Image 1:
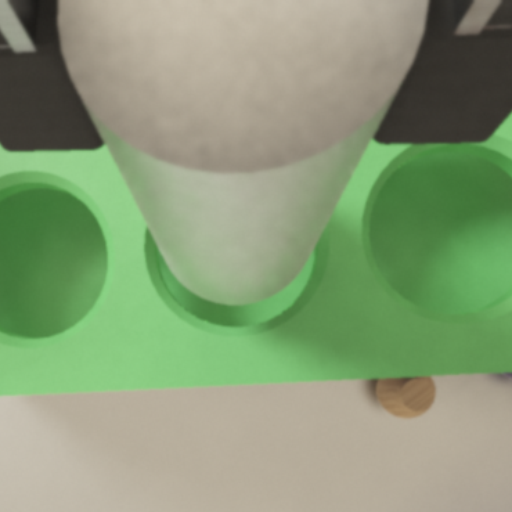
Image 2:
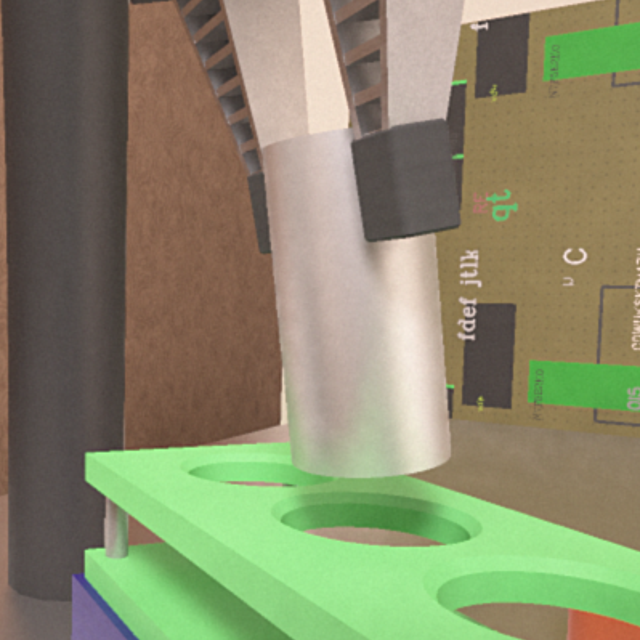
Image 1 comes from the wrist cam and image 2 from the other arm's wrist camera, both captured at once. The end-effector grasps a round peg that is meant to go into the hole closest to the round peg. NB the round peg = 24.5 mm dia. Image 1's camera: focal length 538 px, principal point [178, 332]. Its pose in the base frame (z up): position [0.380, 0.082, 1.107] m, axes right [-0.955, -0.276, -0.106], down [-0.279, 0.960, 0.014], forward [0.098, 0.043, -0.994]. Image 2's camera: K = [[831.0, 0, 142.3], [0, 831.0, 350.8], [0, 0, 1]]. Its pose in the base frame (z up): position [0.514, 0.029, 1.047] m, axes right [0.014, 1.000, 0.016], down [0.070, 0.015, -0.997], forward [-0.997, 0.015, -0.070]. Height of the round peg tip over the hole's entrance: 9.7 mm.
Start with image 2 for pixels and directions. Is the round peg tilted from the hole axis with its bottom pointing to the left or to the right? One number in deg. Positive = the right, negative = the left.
6.4
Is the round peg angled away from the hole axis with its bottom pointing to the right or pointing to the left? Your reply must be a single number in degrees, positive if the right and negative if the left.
6.4
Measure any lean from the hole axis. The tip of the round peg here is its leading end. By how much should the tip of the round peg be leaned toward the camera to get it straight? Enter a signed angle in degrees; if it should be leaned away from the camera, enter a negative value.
4.1°
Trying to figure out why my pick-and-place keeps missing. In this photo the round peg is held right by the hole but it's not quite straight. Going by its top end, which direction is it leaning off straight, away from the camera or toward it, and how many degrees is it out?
Toward the camera, 4.1°
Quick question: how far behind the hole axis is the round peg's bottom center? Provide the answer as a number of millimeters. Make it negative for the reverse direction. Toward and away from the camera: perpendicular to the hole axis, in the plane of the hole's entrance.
0
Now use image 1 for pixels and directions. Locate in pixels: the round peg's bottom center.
[235, 228]
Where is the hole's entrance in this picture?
[235, 244]
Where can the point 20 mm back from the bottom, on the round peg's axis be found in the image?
[236, 177]
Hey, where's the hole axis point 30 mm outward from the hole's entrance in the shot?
[235, 207]
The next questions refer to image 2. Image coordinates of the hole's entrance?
[373, 516]
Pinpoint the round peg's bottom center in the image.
[369, 456]
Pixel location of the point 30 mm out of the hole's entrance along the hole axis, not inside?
[379, 328]
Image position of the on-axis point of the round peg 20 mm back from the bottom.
[358, 331]
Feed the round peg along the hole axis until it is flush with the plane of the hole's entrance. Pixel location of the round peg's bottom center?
[367, 516]
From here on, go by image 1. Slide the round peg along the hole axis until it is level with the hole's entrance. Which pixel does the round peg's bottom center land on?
[235, 238]
